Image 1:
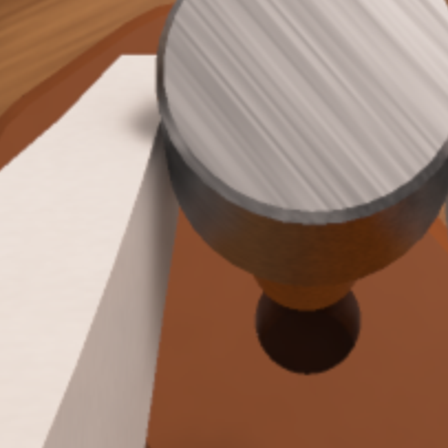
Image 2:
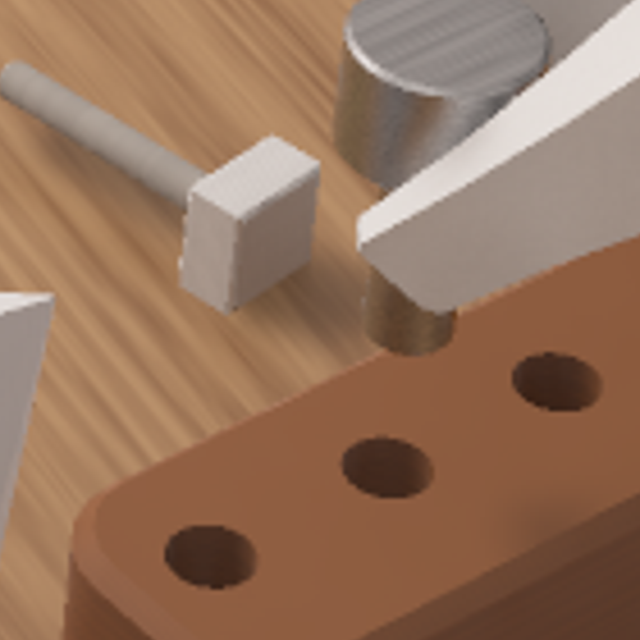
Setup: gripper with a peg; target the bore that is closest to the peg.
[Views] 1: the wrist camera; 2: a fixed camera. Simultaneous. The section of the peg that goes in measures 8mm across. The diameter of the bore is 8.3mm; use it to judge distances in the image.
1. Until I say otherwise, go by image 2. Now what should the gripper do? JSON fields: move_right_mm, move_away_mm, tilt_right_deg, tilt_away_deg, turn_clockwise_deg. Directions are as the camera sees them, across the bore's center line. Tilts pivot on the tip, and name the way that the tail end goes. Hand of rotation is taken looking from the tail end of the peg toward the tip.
{"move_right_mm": 0.0, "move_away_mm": 0.1, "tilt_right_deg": 0, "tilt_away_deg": -1, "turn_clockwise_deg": 0}
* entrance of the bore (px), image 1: (307, 319)
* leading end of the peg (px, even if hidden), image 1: (306, 255)
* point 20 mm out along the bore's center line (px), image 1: (307, 237)
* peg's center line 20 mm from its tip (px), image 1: (310, 150)
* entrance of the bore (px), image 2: (387, 467)
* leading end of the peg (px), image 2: (406, 332)
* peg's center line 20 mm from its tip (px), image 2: (431, 152)
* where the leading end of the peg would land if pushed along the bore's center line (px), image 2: (387, 468)
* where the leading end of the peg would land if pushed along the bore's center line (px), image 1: (306, 319)
